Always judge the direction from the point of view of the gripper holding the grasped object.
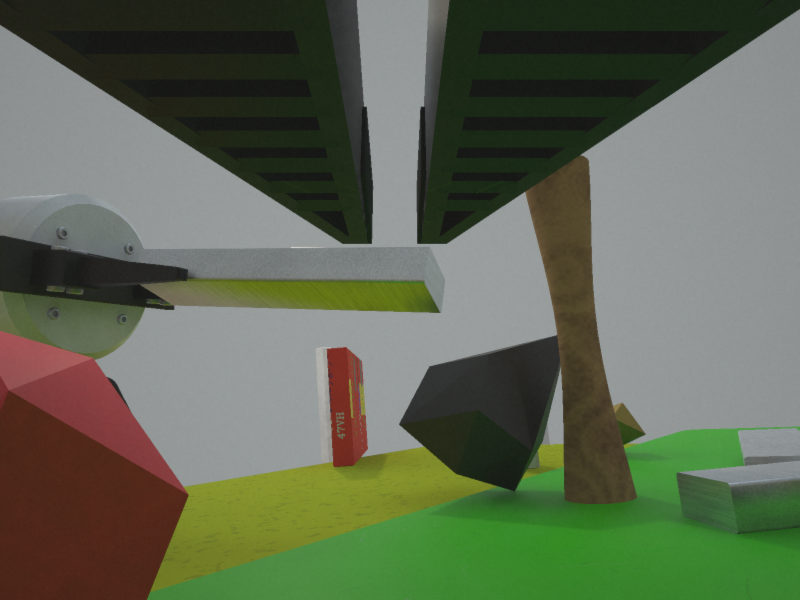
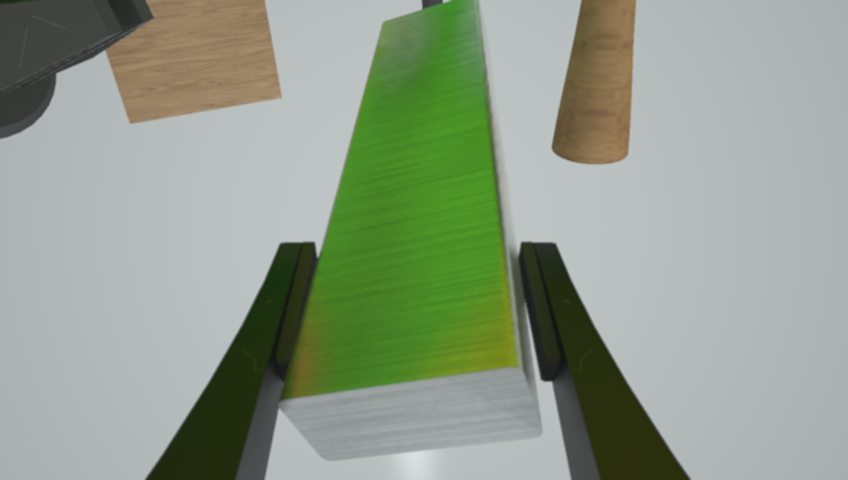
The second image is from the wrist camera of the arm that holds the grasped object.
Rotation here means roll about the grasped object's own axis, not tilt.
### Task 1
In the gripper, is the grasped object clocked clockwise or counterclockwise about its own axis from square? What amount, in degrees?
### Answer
18° counterclockwise
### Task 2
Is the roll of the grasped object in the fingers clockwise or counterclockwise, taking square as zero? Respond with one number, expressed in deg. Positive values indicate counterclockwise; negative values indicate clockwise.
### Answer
+18
